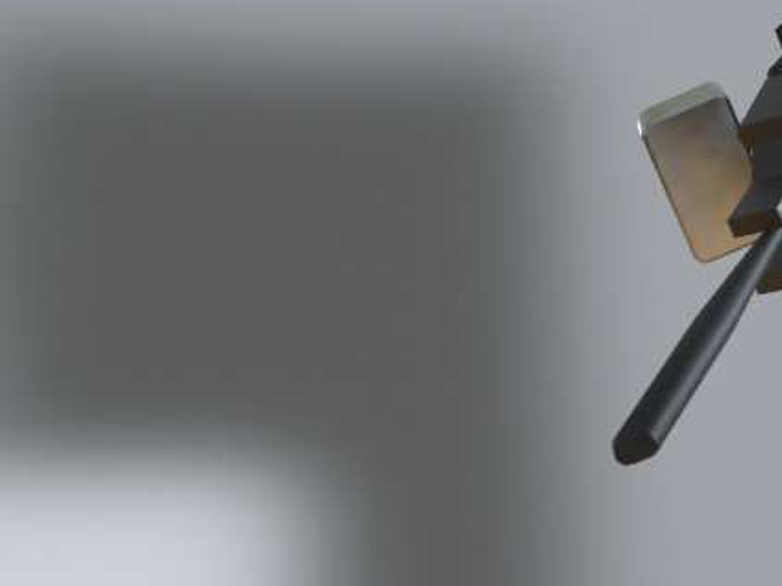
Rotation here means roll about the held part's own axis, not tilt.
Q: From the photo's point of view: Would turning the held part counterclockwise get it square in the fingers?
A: No
